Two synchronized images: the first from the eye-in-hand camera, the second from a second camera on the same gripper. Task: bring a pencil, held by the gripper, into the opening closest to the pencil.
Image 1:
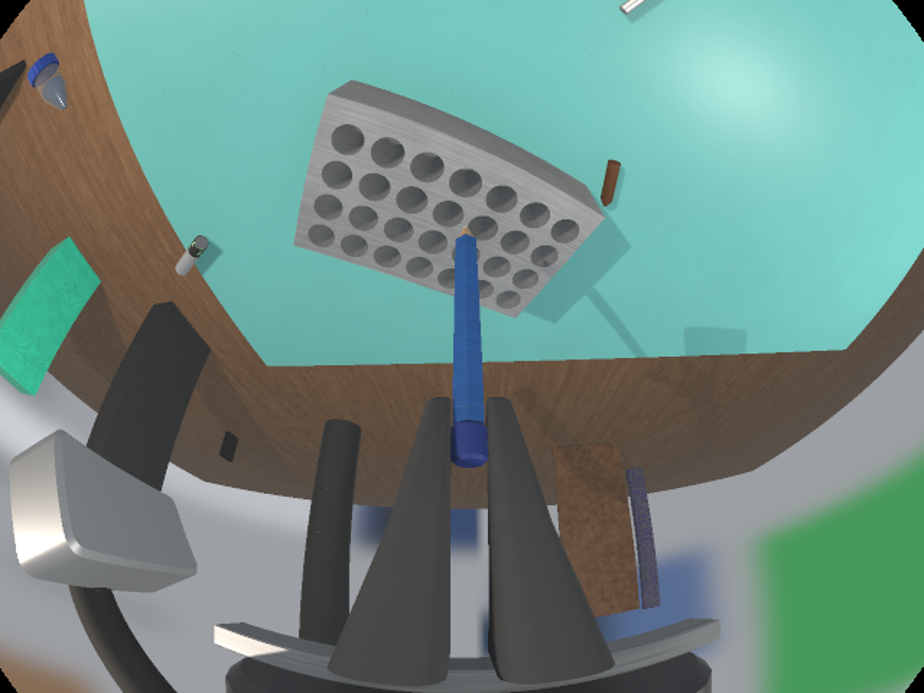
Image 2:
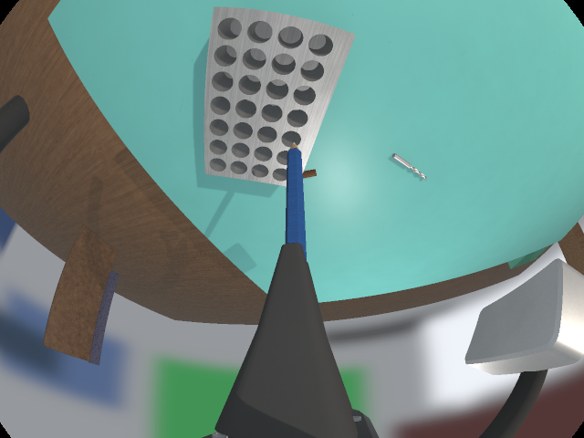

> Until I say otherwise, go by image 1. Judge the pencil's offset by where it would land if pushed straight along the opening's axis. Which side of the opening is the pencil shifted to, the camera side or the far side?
The far side, 3.3 mm.

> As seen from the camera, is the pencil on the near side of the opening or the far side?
far

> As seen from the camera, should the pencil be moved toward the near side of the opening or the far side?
near
